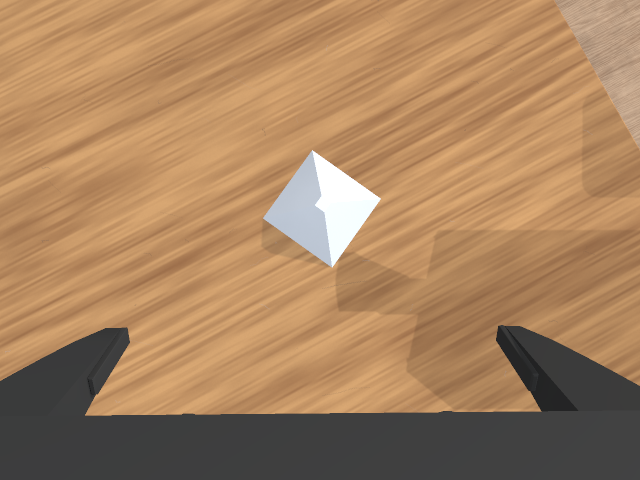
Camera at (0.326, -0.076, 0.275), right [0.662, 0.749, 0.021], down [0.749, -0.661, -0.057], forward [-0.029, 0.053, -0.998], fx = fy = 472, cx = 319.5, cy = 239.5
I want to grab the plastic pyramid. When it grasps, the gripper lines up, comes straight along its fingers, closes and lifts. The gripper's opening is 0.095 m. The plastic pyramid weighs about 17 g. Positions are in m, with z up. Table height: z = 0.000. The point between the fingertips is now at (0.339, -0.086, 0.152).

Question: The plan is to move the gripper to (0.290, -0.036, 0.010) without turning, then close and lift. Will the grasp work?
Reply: No

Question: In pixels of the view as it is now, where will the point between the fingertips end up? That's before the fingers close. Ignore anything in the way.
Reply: (321, 173)

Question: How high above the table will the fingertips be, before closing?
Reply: 0.010 m

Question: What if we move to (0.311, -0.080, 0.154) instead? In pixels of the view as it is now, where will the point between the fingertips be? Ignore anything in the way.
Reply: (260, 232)

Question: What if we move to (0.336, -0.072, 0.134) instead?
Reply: (341, 284)

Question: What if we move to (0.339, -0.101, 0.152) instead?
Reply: (271, 371)

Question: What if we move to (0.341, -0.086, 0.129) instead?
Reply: (315, 325)

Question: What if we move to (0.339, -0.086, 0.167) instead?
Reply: (315, 343)

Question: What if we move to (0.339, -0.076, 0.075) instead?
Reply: (330, 291)

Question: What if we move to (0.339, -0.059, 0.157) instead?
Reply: (396, 262)

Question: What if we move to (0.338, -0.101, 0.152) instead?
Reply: (266, 366)
